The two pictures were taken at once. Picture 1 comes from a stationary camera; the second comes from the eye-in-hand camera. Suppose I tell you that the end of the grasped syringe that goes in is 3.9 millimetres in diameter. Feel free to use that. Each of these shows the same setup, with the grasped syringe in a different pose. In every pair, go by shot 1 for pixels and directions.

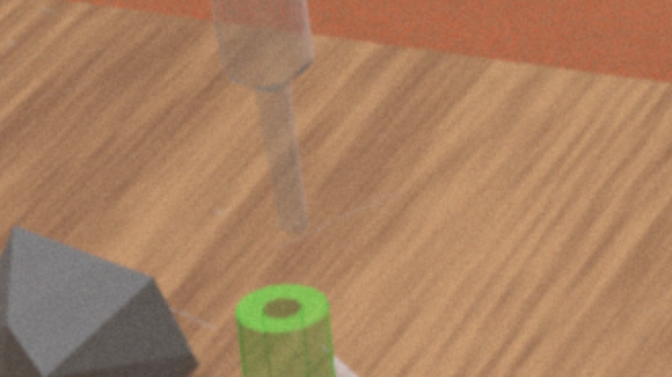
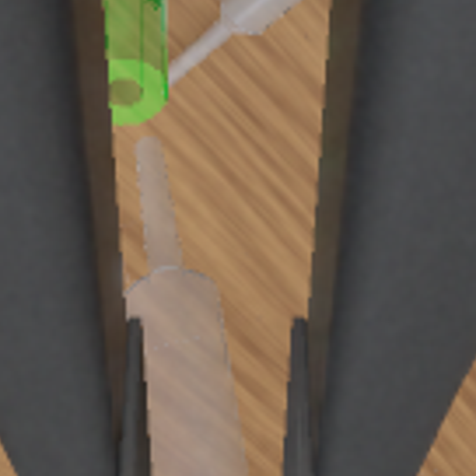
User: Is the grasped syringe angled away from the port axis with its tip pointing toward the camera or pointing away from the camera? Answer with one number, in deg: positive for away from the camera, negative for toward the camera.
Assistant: 7
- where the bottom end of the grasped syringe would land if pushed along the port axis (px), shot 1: (303, 314)
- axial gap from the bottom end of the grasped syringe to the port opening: 11.6 mm

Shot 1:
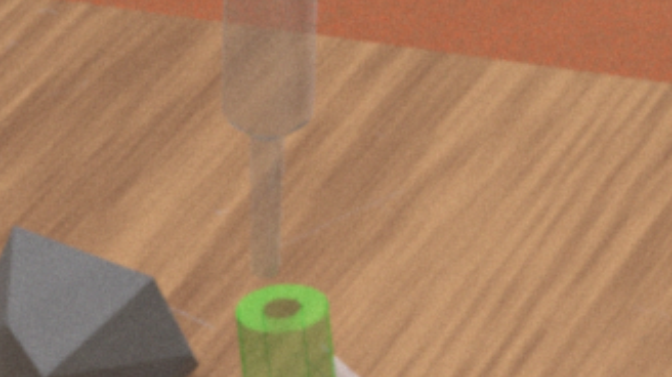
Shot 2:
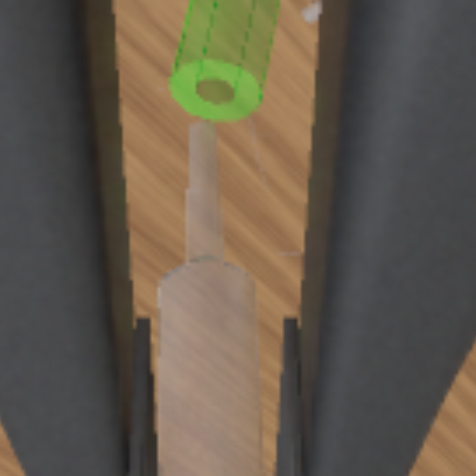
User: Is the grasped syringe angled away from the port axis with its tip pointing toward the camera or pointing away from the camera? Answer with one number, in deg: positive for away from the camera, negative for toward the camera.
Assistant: 9
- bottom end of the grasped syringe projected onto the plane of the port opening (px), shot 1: (269, 309)
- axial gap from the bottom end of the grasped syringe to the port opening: 5.1 mm
